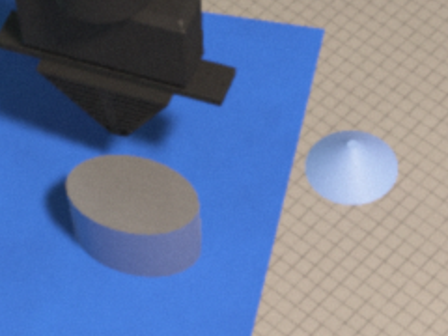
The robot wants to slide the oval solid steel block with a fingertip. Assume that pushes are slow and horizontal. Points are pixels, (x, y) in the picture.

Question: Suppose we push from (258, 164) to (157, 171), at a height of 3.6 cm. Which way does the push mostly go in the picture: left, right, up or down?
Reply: left

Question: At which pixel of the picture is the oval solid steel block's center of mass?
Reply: (134, 216)

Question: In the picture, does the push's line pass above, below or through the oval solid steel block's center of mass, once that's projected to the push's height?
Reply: Above it

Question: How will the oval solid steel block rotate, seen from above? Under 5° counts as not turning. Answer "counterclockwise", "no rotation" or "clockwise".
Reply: counterclockwise
